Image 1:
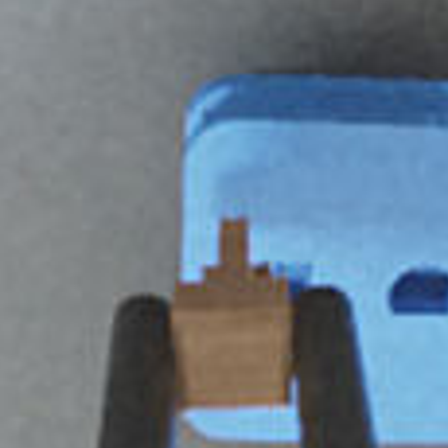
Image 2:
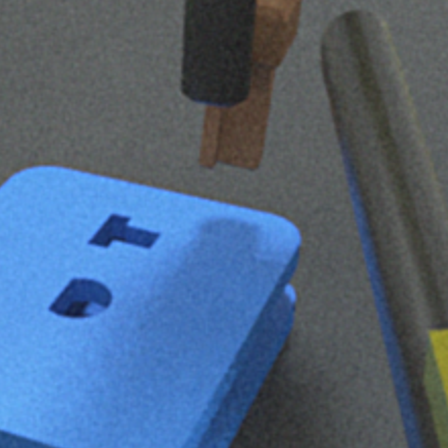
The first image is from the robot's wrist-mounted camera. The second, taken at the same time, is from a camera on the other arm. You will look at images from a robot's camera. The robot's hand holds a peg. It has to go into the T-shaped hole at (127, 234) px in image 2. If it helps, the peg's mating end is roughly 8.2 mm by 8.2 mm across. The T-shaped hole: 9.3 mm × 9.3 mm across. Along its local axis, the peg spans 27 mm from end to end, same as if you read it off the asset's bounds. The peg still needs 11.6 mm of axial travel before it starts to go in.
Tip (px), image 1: x=235, y=247
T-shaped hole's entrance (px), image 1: x=291, y=294
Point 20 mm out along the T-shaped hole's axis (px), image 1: x=299, y=383
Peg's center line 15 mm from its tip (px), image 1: x=234, y=307
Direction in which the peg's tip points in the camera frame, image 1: [0.05, -0.55, 0.83]
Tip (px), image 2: x=232, y=161
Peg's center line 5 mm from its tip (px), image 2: x=236, y=132
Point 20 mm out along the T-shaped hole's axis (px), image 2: x=127, y=117
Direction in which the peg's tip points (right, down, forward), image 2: [-0.06, 0.86, 0.51]
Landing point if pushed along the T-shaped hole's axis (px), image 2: x=229, y=227
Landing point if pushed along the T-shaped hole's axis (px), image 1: x=234, y=201
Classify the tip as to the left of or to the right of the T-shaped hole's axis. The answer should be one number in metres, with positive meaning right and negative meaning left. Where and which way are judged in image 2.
0.0153
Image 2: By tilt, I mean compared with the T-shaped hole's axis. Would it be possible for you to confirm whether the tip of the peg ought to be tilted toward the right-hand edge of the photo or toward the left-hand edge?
It ought to be tilted toward the right-hand edge.
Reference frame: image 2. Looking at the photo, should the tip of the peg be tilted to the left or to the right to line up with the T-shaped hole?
To the right.
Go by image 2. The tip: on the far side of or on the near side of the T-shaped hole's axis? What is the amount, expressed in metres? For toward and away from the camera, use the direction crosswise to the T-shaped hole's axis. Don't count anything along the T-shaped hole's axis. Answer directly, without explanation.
0.0026 m to the far side
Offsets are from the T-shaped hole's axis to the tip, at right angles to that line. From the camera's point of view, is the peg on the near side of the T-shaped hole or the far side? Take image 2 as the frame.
The far side.
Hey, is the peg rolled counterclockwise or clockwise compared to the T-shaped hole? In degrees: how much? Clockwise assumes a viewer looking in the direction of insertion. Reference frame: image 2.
5.0° counterclockwise
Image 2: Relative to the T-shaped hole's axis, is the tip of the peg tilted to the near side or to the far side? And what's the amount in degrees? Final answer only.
0.2° to the far side
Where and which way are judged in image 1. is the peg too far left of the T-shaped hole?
yes
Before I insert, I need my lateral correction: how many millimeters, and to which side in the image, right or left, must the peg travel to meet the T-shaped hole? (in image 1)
6.4 mm, right
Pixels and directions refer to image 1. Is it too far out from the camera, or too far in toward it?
Too far in toward the camera, 14.1 mm.
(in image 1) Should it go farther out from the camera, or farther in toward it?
Farther out from the camera, 14.1 mm.
